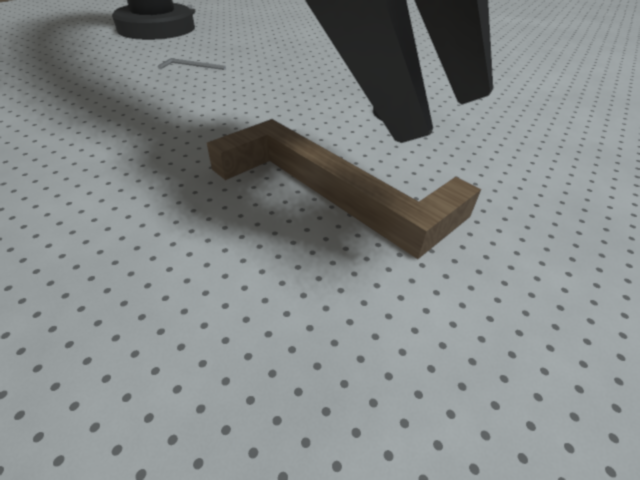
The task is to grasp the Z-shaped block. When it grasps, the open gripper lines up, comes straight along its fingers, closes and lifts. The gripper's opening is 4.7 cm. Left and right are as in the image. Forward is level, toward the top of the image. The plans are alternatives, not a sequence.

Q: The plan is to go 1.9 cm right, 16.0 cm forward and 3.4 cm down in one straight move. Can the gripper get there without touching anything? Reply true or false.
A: true

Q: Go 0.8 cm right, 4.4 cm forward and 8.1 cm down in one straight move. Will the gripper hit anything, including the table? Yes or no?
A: Yes

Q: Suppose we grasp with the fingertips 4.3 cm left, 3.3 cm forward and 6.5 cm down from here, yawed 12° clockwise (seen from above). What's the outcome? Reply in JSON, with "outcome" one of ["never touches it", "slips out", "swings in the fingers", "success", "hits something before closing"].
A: {"outcome": "hits something before closing"}

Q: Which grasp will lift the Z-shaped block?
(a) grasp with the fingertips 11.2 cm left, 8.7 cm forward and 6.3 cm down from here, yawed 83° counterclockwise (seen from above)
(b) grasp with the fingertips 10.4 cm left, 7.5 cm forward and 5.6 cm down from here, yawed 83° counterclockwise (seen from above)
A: (b)

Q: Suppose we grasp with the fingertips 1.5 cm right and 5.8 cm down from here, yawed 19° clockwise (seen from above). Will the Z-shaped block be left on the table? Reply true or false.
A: true

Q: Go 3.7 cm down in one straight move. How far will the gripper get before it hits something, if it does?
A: All the way

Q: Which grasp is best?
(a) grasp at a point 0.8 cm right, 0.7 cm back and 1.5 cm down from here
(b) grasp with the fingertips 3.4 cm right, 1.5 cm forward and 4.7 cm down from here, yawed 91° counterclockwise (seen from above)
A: (b)

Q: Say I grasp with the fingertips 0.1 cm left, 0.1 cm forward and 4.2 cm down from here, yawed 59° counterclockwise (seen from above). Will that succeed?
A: No.

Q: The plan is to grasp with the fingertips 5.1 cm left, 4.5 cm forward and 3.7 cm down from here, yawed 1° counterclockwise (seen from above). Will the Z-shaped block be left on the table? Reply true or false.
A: true

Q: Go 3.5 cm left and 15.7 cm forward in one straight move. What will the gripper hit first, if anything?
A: Nothing
